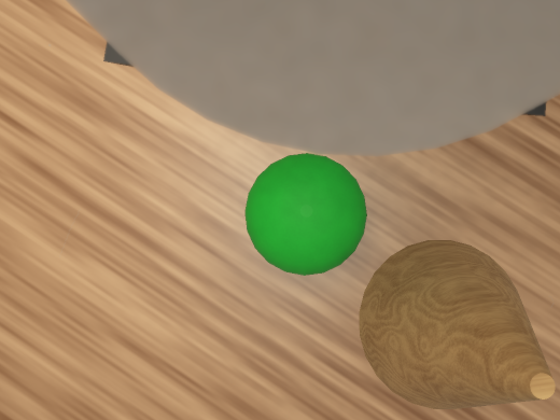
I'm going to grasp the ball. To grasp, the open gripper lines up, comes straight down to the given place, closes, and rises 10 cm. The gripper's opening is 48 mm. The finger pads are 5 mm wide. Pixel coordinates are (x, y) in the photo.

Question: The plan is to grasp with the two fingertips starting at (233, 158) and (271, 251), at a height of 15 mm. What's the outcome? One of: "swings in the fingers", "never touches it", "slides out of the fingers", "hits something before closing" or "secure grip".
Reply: hits something before closing
